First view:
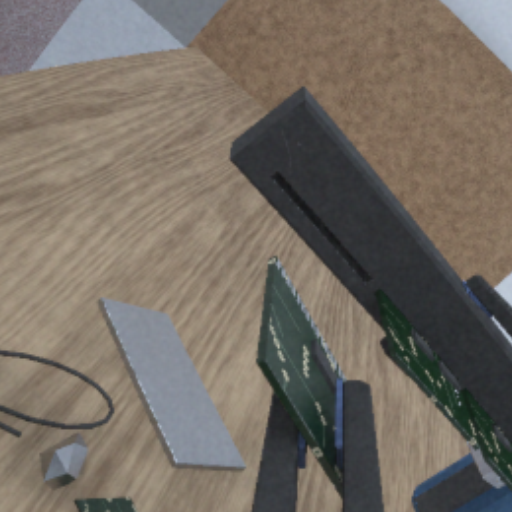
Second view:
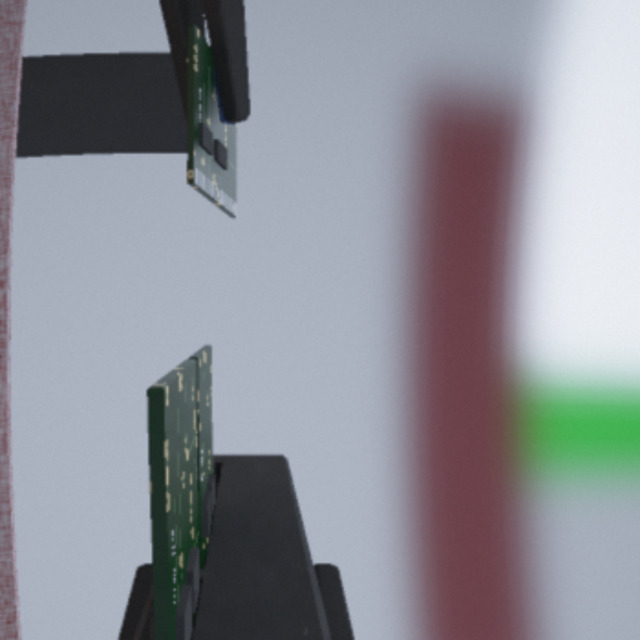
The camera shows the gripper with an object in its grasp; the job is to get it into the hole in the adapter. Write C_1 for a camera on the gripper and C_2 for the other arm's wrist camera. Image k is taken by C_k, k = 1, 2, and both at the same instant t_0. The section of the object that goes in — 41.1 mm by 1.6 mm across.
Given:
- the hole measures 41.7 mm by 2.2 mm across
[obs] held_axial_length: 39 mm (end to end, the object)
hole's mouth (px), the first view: (323, 229)
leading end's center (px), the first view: (321, 342)
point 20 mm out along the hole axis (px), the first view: (328, 262)
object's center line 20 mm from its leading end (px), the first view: (322, 397)
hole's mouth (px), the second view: (215, 478)
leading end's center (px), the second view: (214, 202)
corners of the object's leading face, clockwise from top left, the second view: (187, 184), (194, 183), (236, 218), (230, 218)
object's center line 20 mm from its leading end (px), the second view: (214, 126)
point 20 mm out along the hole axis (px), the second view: (214, 395)
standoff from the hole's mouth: 66.7 mm
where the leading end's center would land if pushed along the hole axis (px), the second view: (215, 471)
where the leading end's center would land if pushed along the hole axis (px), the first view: (306, 211)

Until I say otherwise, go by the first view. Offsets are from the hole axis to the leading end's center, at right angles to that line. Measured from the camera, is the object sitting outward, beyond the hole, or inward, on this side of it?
Inward

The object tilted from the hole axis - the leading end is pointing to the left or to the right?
right

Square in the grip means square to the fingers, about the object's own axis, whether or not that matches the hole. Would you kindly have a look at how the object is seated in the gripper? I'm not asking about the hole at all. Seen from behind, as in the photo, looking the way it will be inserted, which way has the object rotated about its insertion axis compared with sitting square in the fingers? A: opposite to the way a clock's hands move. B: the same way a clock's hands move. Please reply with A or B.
A

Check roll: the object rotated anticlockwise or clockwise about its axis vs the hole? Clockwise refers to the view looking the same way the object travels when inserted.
clockwise

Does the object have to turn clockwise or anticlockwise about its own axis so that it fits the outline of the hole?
anticlockwise

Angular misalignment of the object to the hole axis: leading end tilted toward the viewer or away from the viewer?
away

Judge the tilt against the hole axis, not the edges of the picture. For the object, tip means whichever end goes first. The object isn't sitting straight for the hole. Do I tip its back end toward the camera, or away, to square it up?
Away

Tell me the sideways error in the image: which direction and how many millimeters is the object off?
Left, 3.8 mm

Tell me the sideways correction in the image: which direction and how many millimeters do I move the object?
Right, 3.8 mm
